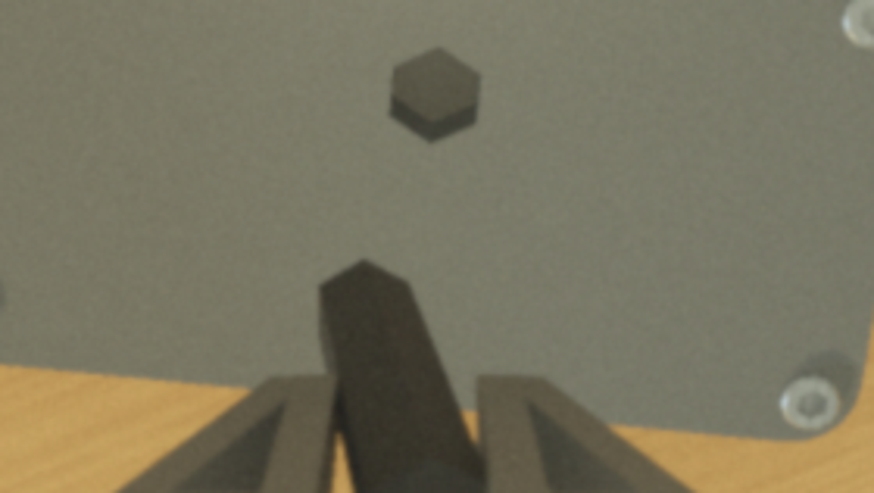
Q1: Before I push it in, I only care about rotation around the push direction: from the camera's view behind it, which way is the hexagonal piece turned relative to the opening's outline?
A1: Counterclockwise

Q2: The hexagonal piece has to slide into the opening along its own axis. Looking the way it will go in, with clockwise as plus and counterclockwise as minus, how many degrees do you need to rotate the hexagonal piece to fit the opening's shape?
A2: +5°

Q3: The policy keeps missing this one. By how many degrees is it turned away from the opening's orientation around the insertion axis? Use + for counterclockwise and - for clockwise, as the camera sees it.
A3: 5°

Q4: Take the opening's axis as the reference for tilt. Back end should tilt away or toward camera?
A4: away

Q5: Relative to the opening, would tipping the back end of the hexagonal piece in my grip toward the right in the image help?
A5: No

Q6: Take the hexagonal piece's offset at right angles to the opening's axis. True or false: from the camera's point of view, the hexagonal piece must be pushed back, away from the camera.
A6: False

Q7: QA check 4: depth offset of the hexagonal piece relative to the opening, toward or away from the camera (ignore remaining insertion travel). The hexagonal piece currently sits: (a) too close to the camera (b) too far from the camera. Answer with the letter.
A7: b

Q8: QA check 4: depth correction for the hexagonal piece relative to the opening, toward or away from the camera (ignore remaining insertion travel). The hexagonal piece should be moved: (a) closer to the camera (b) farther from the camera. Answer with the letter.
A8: a

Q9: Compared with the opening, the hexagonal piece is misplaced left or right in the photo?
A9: Left
